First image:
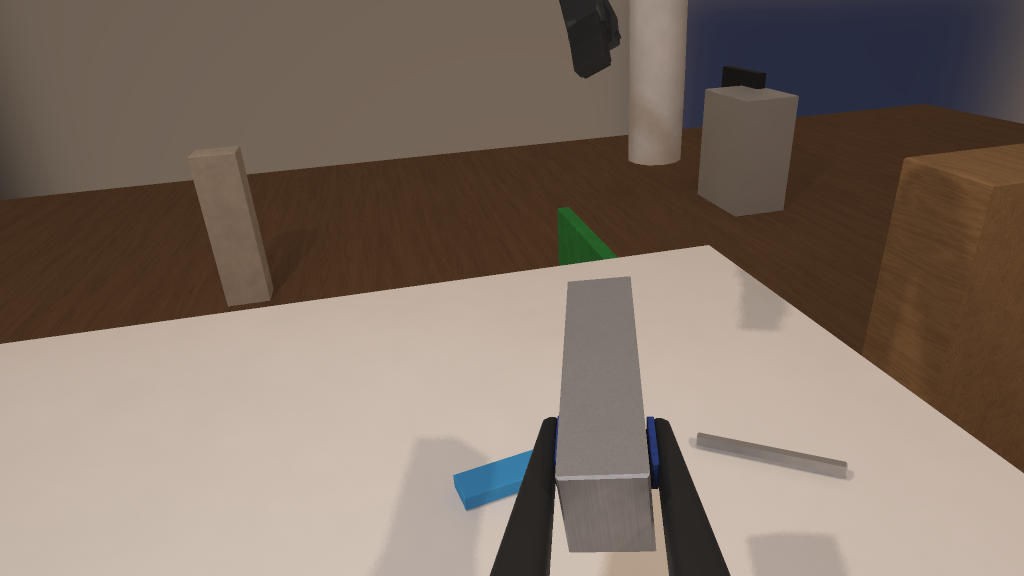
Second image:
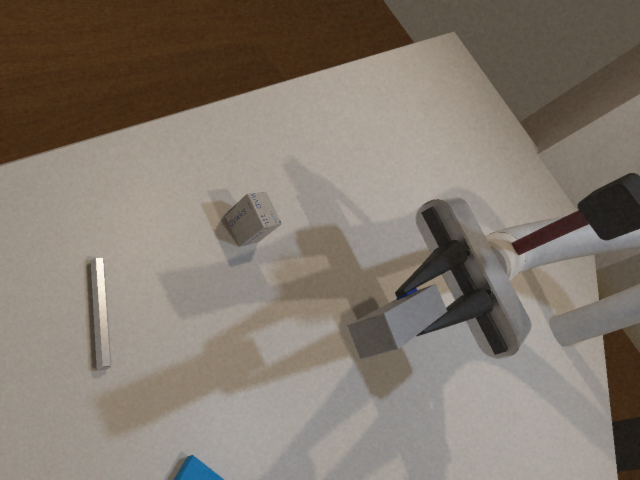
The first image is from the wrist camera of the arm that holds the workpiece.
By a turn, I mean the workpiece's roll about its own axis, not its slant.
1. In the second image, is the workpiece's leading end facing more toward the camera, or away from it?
toward
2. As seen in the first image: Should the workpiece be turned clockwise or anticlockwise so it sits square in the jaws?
clockwise
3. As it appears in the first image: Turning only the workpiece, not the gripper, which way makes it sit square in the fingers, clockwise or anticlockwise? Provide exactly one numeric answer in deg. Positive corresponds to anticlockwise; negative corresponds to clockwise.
-5
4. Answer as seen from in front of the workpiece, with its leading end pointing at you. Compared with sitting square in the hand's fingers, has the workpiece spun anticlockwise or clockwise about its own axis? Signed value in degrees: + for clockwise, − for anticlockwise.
5
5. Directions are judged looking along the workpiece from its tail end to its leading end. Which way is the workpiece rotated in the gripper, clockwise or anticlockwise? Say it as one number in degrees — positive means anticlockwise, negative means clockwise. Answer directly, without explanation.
5
